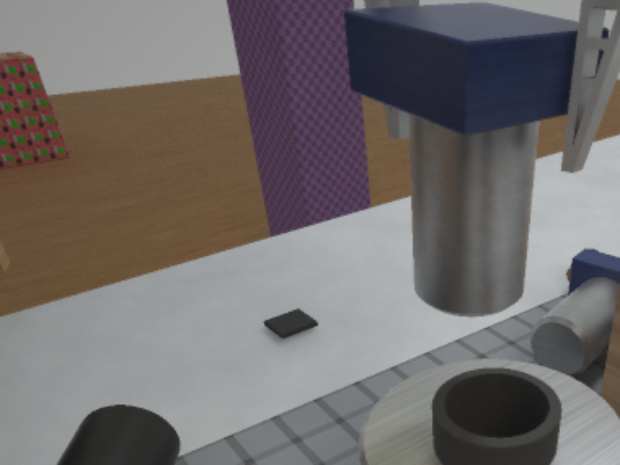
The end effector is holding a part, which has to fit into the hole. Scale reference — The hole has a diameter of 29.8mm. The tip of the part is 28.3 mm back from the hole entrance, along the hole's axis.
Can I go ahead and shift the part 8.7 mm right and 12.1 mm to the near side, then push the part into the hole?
Not yet. Swing the part's back end 2° to the far side, pivoting on its bottom. Then make that move, and slide it straight in.

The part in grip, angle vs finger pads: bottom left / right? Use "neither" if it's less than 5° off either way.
neither

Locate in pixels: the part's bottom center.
[469, 292]

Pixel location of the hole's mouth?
[497, 403]

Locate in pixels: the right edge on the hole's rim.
[549, 404]

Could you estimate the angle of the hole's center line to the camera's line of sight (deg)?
53°

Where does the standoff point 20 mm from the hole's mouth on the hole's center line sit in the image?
[500, 343]

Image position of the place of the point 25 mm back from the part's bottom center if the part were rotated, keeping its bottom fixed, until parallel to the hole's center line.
[470, 200]

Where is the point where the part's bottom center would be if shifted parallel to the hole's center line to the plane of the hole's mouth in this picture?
[467, 377]

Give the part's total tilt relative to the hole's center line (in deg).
2°
